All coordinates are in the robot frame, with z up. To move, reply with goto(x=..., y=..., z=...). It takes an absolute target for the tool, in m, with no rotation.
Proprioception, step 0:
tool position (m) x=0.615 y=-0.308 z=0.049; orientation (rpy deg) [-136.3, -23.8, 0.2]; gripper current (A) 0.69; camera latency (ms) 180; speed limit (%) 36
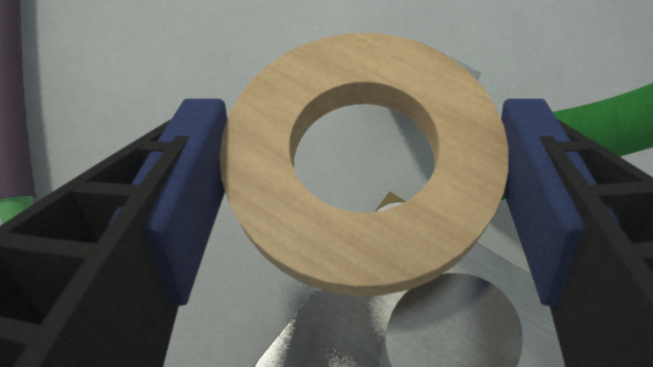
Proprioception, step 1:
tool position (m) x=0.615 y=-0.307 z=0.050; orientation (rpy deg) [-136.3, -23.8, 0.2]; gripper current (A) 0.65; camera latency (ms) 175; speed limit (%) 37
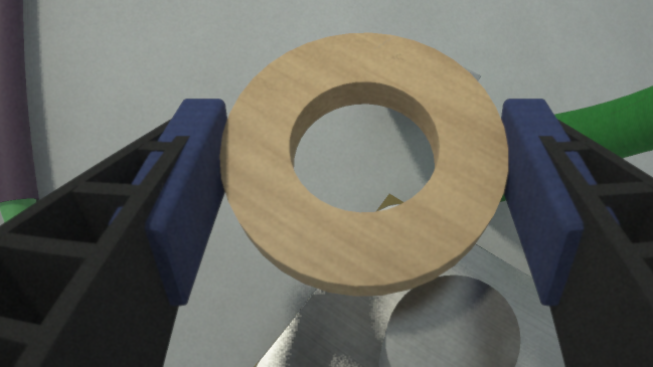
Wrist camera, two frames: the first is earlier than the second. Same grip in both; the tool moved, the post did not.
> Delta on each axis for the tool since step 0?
x=0.000 y=0.001 z=0.001
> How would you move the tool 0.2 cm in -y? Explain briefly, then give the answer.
Now at x=0.615 y=-0.307 z=0.050
Move by x=0.000 y=-0.002 z=0.000
x: 0.615 + 0.000 = 0.615
y: -0.307 - 0.002 = -0.309
z: 0.050 + 0.000 = 0.050
Answer: goto(x=0.615, y=-0.309, z=0.050)
